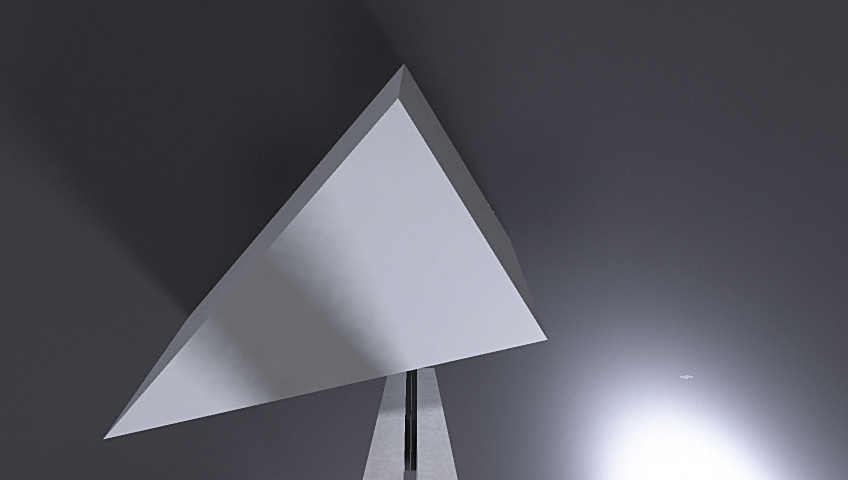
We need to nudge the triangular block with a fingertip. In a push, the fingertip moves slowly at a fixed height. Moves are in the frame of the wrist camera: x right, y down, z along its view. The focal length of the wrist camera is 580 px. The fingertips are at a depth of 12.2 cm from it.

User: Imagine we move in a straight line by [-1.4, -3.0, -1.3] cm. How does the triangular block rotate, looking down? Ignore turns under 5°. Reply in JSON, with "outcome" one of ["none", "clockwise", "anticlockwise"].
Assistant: {"outcome": "clockwise"}
